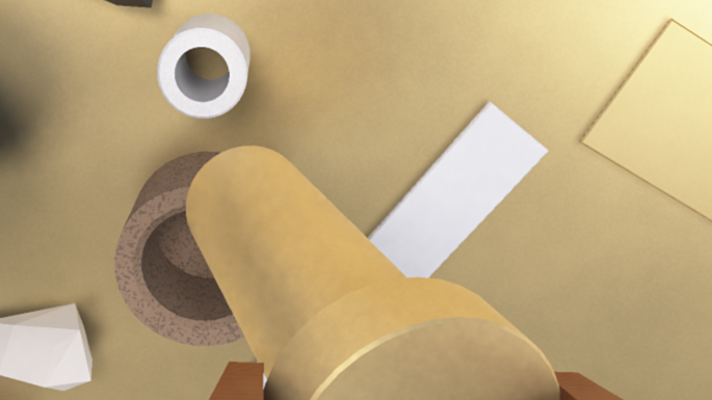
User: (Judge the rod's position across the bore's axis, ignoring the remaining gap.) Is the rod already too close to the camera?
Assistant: Yes
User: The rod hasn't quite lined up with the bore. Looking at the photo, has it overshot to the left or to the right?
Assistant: It has overshot to the right.
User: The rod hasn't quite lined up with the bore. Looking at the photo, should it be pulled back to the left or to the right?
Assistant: It should be pulled back to the left.
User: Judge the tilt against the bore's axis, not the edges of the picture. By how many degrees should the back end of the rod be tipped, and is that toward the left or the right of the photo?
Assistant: 16°, toward the left.
